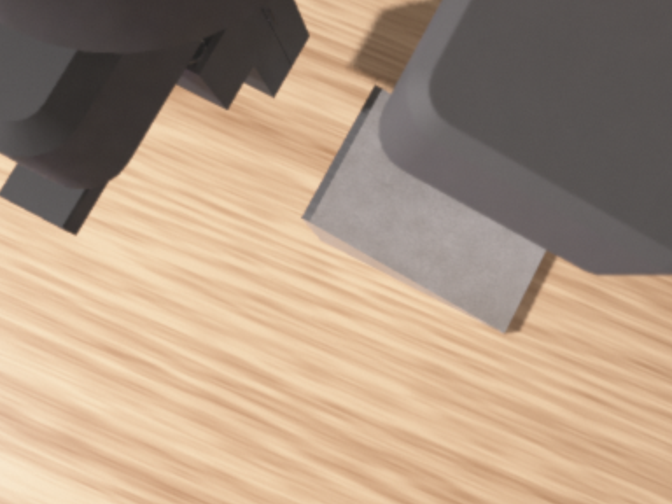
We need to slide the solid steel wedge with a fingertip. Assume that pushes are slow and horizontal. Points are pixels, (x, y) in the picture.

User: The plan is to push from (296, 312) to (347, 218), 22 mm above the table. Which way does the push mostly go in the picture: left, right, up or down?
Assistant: up

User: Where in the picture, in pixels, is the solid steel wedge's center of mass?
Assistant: (416, 205)

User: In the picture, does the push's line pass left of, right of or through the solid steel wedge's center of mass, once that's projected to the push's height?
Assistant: Left of it

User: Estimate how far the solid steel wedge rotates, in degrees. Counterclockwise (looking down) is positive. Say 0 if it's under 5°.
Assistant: -11
